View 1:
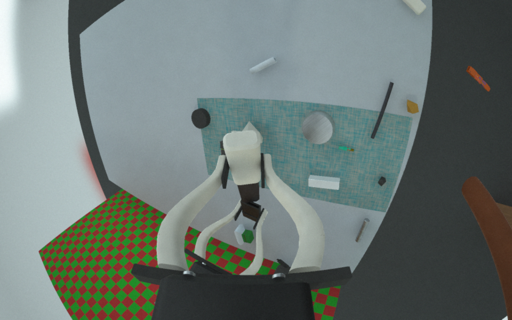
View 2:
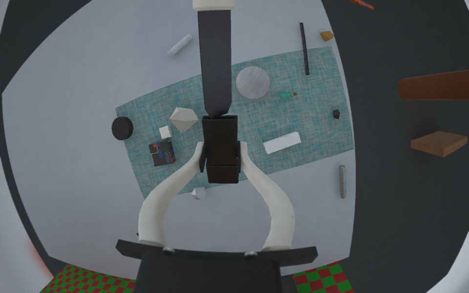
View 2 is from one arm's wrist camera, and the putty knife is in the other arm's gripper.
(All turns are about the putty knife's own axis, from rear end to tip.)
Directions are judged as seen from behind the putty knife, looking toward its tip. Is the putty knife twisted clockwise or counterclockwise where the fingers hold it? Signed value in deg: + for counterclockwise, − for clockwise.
7
